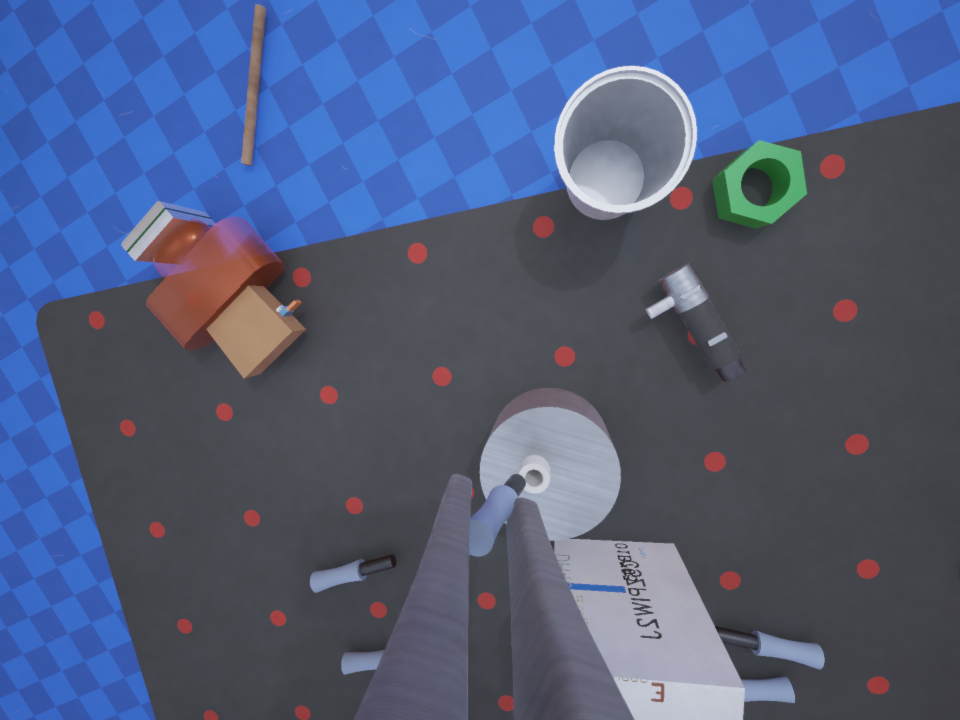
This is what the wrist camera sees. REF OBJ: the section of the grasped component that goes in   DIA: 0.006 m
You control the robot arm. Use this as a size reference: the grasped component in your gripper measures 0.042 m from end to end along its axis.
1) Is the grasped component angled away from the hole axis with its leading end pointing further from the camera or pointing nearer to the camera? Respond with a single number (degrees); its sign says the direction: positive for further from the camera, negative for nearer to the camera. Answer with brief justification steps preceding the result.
Leading end at (517, 482)
30 mm back along its center line: (490, 518)
If it were straight, that would be at (509, 526)
The difference has a component of 3.2 px nearer to the camera
At about 3.41 px/mm, that's 3.2 / 3.41 = 0.9 mm
Its tail end leans asin(0.9 / 30) = 2° that way, so its leading end points further from the camera
So: +2

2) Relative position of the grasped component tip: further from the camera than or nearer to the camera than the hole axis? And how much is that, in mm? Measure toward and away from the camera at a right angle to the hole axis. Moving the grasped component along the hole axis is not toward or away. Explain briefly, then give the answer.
Leading end at (517, 482), hole at (533, 478)
Gap along the axis ≈ 8.0 mm
Pushed straight in, it lands at (519, 473)
Its miss has a component of 3.0 px nearer to the camera
Scale that way ≈ 2.7 px/mm
Offset = 3.0 / 2.7 = 1.1 mm
So: Nearer, 1.1 mm

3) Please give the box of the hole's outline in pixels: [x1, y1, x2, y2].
[525, 470, 542, 487]

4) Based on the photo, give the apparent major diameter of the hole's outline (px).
18 px

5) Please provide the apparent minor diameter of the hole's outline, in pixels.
17 px

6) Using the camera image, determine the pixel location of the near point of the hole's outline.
(535, 470)

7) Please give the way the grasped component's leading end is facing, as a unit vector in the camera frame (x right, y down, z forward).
[0.31, -0.09, 0.95]
